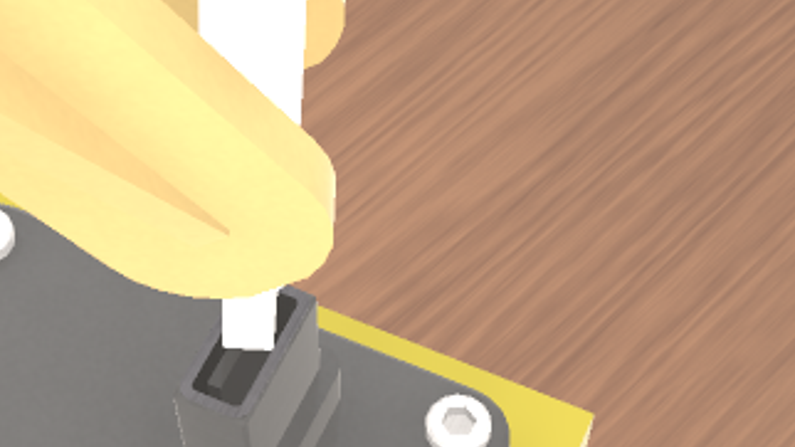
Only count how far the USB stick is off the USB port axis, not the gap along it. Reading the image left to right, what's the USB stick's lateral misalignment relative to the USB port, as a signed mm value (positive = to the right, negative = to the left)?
+1.1 mm

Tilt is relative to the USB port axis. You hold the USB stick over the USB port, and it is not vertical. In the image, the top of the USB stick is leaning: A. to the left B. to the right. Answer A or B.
B

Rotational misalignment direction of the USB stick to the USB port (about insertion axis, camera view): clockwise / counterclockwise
counterclockwise

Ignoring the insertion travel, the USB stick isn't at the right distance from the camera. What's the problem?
It's too far from the camera.
